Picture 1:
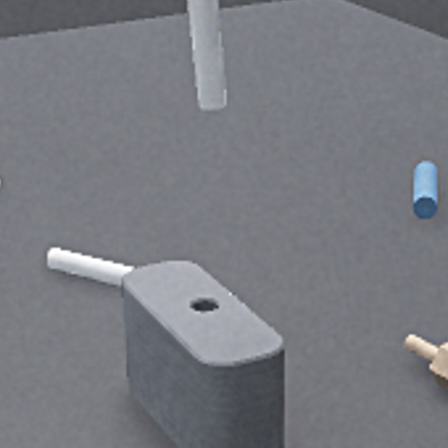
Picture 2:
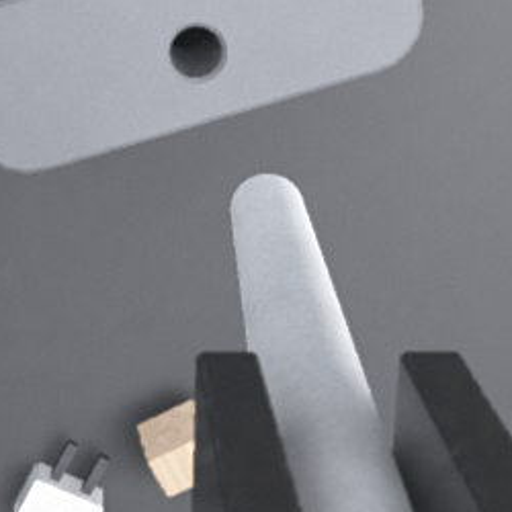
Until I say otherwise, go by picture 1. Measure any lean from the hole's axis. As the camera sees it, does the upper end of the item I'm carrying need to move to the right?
Yes

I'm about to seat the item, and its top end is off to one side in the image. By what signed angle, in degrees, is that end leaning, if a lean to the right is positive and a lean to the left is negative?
-4°

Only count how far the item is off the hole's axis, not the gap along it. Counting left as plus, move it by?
4.6 mm

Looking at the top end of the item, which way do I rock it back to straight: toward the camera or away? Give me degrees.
Away from the camera, 5°

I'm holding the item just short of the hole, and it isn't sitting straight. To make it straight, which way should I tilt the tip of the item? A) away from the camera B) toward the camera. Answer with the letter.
B

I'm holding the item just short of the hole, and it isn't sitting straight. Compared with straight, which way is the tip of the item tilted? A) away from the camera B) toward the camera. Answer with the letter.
A

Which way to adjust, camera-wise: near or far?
Near.

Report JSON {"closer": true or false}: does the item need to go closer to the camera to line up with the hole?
{"closer": true}

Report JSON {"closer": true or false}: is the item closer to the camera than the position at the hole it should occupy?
{"closer": false}
